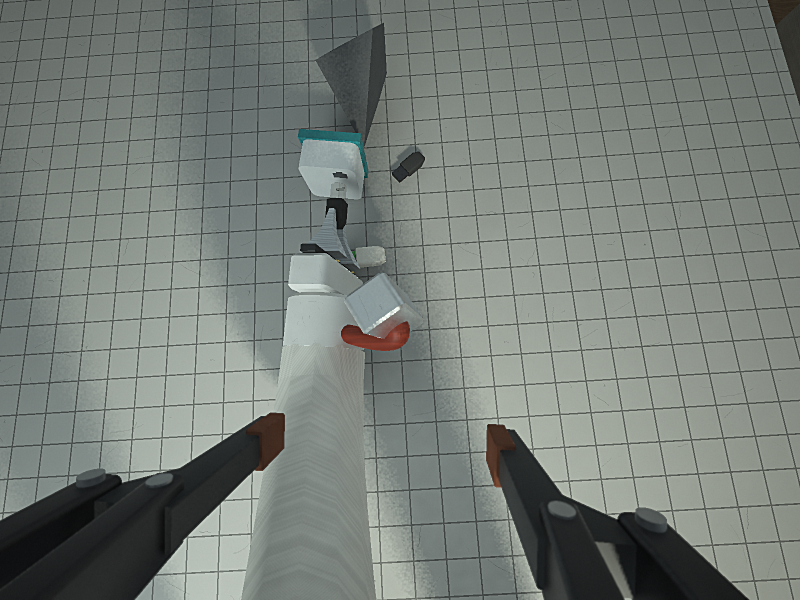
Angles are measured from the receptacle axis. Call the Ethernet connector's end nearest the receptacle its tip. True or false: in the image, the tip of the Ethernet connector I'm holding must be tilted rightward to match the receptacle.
True
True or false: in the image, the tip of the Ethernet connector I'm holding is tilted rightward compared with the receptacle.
False
